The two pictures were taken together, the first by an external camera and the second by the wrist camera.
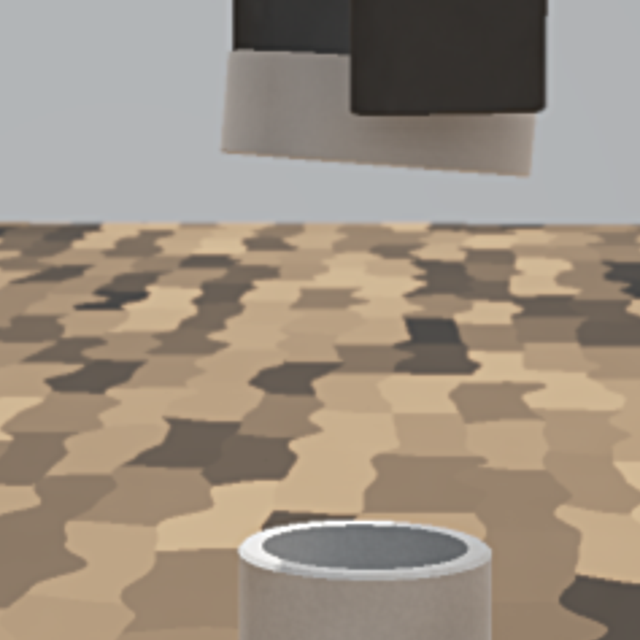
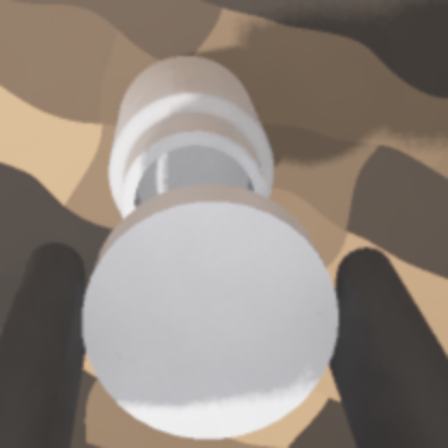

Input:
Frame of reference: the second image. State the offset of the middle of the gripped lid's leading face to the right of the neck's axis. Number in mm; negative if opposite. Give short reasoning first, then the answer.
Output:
Leading end at (208, 298), neck at (194, 204)
Gap along the axis ≈ 45.2 mm
Pushed straight on, it lands at (197, 200)
Its miss has a component of 3.2 px to the right
Scale that way ≈ 4.99 px/mm
Offset = 3.2 / 4.99 = 0.6 mm
Final answer: 0.6

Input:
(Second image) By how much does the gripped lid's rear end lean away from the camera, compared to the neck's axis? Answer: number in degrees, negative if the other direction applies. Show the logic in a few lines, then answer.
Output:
Leading end at (208, 298)
10 mm back along its center line: (210, 322)
If it were straight, that would be at (212, 328)
The difference has a component of 6.2 px nearer to the camera
At about 6.25 px/mm, that's 6.2 / 6.25 = 1.0 mm
Its rear end leans asin(1.0 / 10) = 6° that way, so its leading end points further from the camera
Final answer: -6

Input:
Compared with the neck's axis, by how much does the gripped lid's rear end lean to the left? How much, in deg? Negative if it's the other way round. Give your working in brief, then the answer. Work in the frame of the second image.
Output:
Leading end at (208, 298)
10 mm back along its center line: (210, 322)
If it were straight, that would be at (212, 328)
The difference has a component of 1.1 px to the left
At about 7.09 px/mm, that's 1.1 / 7.09 = 0.2 mm
Its rear end leans asin(0.2 / 10) = 1° that way, so its leading end points to the right
Final answer: 1

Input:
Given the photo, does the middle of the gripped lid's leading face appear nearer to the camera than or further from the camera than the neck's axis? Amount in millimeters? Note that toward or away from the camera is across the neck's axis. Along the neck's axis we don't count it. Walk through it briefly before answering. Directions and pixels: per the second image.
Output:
The second image: leading end at (208, 298), neck at (194, 204)
The first image: leading end at (374, 164), neck at (364, 546)
Let g be the gap along the axis, d the offset away from the second image's camera, and s the offset to the right in the second image
s ≈ 0.6 mm
In the second image it looks 14.4 mm out along the axis: 0.33 g + 0.94 d - 0.01 s = 14.4
In the first image it looks 44.1 mm out along the axis: 0.98 g - 0.1 d - 0.19 s = 44.1
Solving: g = 45.1 mm, d = -0.5 mm
Final answer: Nearer, 0.5 mm
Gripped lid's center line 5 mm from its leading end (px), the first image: (377, 121)
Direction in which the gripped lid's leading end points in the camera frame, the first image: [-0.08, 0.99, 0.08]
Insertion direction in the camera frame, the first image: [0.01, 0.99, 0.13]
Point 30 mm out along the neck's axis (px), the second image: (201, 263)
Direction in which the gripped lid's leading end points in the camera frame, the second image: [0.03, -0.11, 0.99]
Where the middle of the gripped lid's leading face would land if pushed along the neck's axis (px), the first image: (372, 546)
